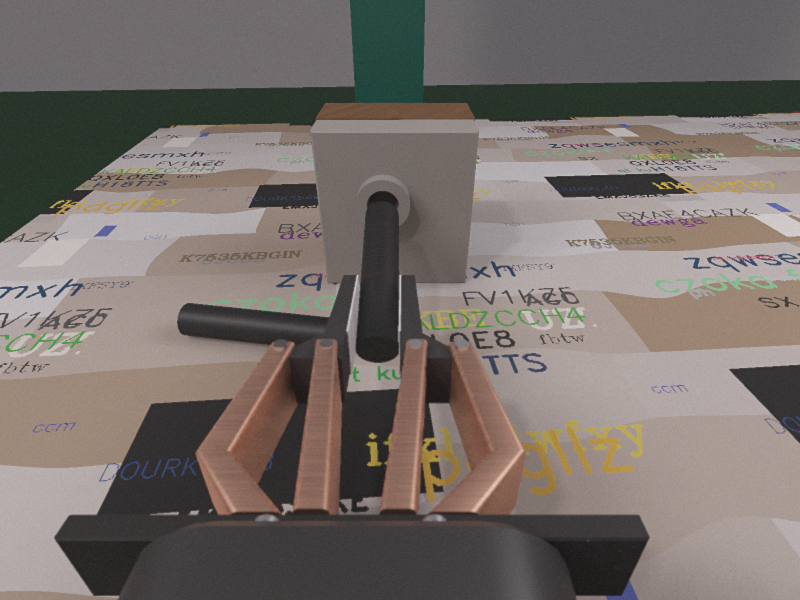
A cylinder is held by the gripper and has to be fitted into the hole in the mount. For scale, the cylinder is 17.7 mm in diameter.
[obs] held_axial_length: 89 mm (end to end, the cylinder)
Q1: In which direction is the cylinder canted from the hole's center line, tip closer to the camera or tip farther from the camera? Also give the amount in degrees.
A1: closer, 12°
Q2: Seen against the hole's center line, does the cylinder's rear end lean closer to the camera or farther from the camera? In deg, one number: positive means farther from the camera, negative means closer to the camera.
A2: 12
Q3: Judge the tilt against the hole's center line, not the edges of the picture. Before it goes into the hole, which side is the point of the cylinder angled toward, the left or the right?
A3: It's angled toward the left.
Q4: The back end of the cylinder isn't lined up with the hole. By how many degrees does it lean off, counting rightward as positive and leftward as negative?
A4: +2°
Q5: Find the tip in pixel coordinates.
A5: (382, 215)
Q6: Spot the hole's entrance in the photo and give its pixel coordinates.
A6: (382, 206)
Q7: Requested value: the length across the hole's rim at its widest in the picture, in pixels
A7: 33 px
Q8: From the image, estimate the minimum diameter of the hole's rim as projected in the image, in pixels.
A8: 30 px
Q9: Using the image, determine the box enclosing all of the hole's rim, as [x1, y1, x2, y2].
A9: [366, 190, 399, 221]
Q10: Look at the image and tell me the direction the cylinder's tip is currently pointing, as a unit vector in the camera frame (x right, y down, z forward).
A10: [-0.01, -0.73, 0.68]
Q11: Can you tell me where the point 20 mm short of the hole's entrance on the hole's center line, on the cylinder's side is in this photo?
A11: (381, 221)
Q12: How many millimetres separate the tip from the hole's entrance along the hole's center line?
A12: 11.7 mm
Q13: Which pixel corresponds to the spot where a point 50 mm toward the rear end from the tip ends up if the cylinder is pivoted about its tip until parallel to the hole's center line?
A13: (377, 262)
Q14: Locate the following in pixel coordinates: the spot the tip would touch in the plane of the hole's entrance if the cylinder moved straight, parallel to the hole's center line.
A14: (382, 206)
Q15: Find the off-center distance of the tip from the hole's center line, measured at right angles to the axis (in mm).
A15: 0.0 mm
